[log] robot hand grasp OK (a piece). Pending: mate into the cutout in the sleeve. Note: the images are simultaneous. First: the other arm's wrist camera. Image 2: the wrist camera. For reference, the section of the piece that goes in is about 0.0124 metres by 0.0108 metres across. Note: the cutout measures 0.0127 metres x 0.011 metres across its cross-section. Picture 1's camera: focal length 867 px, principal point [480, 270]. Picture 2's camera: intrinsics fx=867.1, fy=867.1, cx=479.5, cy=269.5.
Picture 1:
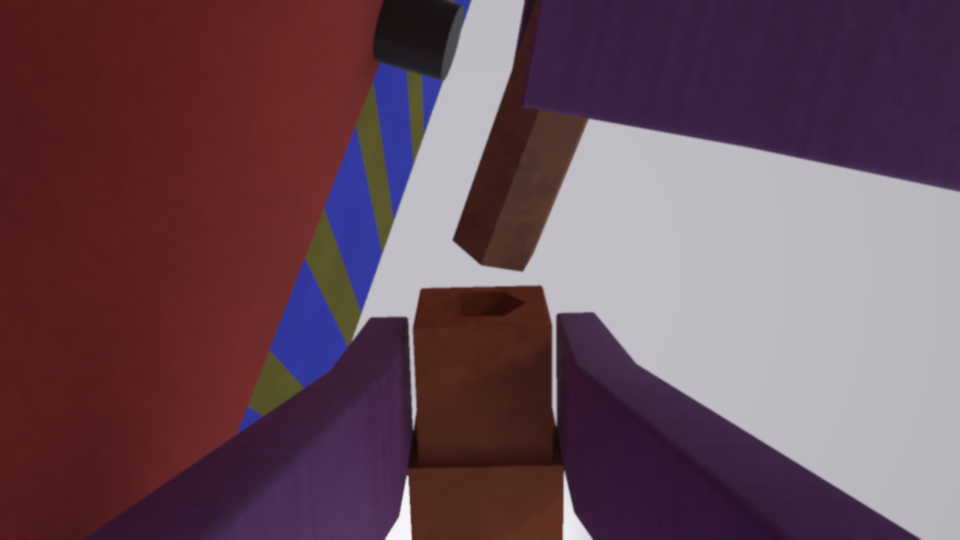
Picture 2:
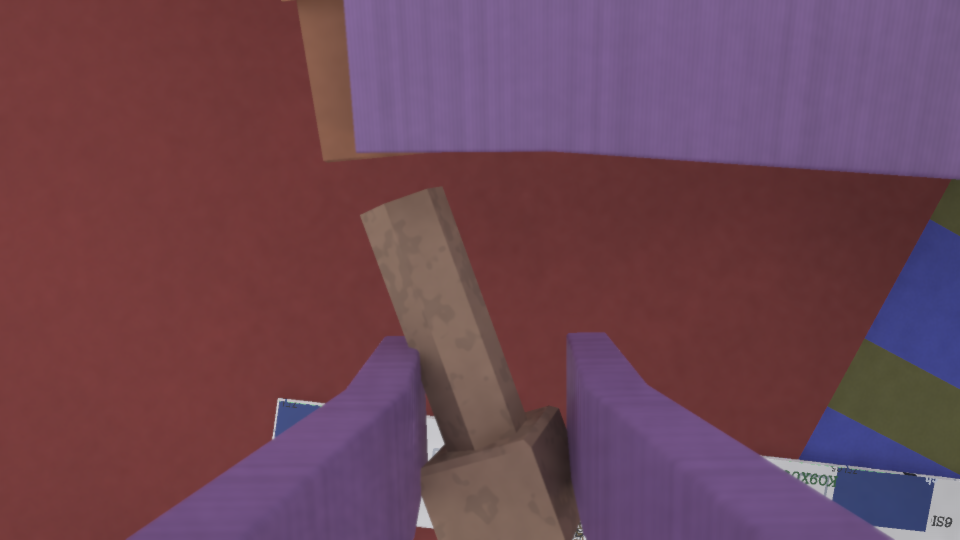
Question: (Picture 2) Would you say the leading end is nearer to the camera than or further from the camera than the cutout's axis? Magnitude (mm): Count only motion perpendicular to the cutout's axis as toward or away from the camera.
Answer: nearer, 1.8 mm
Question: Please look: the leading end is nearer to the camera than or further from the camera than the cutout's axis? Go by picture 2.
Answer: nearer
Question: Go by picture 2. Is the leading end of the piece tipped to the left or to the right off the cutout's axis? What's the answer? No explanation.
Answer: left
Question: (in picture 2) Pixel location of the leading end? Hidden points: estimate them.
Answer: [401, 200]
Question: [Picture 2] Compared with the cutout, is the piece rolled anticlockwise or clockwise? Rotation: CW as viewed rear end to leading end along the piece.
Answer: anticlockwise
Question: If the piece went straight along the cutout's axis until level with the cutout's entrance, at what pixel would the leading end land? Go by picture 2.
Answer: [393, 143]
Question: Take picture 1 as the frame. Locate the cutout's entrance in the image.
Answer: [481, 303]
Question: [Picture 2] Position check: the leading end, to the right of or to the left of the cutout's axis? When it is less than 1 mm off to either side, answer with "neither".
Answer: neither
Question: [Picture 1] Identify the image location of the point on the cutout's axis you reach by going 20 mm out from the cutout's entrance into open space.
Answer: [478, 165]
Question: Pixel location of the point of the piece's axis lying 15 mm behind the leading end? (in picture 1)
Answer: [529, 153]
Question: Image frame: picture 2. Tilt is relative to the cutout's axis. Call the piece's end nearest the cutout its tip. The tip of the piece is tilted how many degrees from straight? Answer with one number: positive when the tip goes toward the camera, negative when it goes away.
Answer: -21.1°
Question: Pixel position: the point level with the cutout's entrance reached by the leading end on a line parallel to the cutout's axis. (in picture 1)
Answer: [494, 303]
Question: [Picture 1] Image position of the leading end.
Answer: [493, 247]
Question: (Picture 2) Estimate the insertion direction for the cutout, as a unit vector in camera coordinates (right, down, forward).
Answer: [-0.09, -0.92, -0.38]
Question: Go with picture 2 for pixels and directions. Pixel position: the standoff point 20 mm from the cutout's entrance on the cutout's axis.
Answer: [412, 271]
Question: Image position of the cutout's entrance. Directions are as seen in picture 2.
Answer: [394, 139]
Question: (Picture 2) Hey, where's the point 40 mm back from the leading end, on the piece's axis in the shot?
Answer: [498, 463]
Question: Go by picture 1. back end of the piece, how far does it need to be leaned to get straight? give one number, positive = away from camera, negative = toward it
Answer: +15.4°
